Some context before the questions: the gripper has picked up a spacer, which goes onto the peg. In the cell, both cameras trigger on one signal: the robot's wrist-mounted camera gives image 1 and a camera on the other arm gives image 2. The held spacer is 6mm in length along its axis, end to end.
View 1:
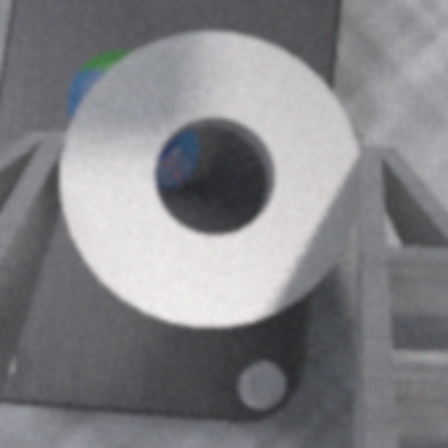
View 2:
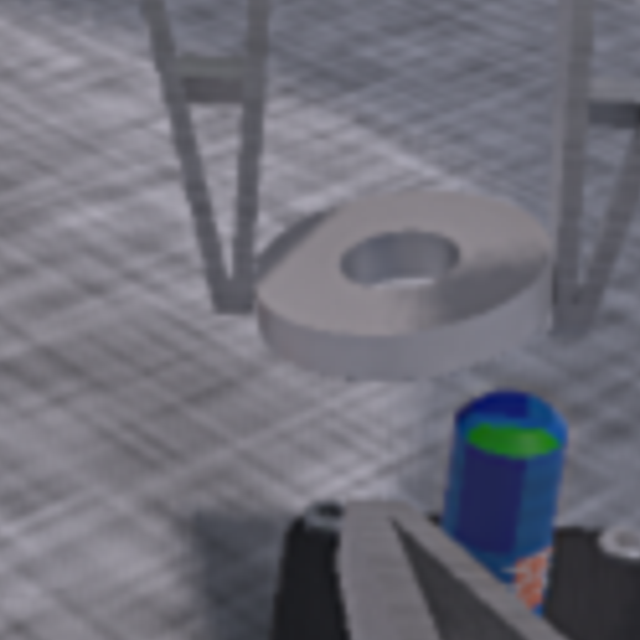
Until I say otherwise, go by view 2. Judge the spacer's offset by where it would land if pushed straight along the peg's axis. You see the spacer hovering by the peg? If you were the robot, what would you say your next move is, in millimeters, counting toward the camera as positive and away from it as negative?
+8.9 mm

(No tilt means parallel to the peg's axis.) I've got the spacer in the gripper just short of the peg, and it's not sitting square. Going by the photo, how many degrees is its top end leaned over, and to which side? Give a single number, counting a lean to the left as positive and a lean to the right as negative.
10°

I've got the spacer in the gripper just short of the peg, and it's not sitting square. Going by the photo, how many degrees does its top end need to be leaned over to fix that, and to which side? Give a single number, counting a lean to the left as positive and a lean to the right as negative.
-10°
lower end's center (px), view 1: (209, 183)
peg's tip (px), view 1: (118, 97)
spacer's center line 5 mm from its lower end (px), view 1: (215, 176)
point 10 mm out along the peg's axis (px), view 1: (103, 78)
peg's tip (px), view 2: (513, 411)
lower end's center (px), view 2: (404, 306)
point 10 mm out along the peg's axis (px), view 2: (524, 326)
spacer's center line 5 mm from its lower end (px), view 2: (399, 264)
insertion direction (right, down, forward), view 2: [-0.03, 0.84, 0.54]
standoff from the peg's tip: 5.9 mm
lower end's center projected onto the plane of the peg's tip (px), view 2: (399, 355)
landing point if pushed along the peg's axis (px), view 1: (214, 190)

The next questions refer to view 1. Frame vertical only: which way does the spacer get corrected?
Toward the top

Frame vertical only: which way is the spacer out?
Toward the bottom

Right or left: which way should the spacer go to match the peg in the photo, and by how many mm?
Left, 11.1 mm

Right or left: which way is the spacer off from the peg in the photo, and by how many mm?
Right, 11.1 mm
